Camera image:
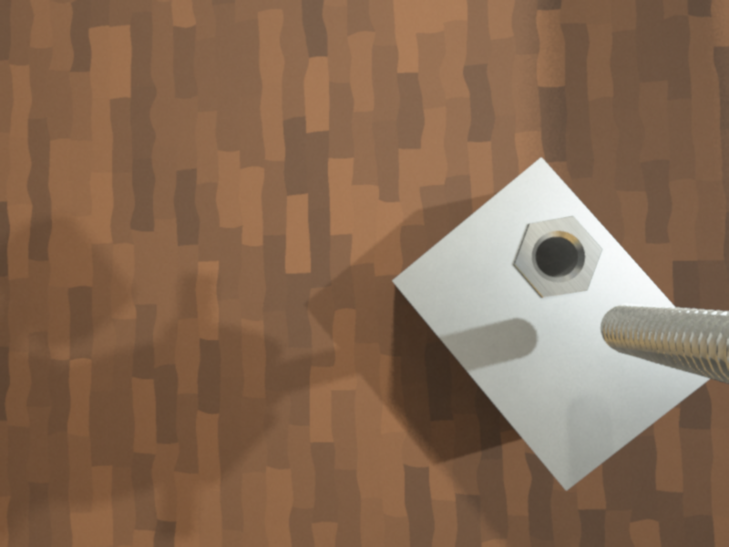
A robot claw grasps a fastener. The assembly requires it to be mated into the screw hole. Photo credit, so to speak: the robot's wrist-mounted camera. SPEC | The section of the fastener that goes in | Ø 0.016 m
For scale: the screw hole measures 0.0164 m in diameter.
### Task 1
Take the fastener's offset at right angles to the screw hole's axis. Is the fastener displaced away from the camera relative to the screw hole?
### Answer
Yes

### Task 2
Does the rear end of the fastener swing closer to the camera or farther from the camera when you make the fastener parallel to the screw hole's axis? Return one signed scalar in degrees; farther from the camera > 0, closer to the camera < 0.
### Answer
0

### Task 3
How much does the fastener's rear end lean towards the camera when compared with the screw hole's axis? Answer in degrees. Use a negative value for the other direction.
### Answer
0

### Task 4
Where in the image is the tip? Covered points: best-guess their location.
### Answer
(624, 328)

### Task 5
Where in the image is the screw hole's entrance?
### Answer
(558, 256)

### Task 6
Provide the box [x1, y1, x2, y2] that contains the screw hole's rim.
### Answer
[536, 235, 579, 277]

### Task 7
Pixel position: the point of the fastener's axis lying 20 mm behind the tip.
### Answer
(660, 334)

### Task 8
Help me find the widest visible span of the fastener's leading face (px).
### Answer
47

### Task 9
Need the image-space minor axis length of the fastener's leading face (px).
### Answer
45

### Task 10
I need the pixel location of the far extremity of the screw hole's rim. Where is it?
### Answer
(579, 256)

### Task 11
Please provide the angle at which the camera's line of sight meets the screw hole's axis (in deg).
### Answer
19

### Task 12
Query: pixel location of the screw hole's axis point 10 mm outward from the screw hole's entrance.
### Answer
(567, 254)

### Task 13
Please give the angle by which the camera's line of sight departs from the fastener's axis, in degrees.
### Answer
26

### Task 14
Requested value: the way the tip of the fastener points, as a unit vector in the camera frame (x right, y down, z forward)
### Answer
[0.09, 0.03, 1.00]

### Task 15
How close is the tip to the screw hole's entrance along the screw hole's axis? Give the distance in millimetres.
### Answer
30 mm

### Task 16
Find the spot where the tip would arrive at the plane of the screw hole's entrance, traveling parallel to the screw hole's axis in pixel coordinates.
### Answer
(585, 321)
